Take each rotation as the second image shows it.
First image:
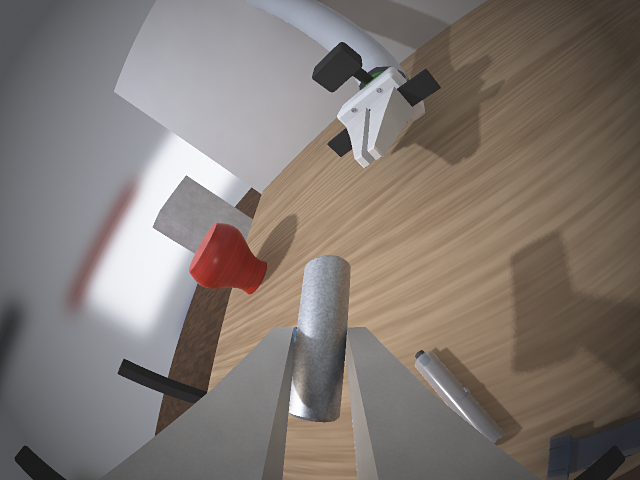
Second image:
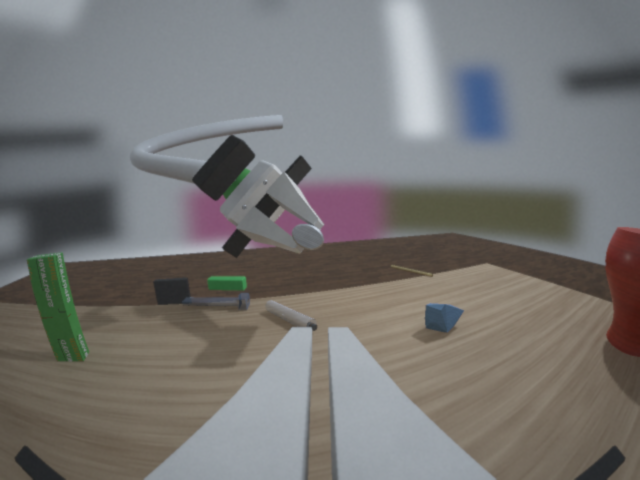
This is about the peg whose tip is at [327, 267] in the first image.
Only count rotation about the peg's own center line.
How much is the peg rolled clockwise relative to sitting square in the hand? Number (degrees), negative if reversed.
-15
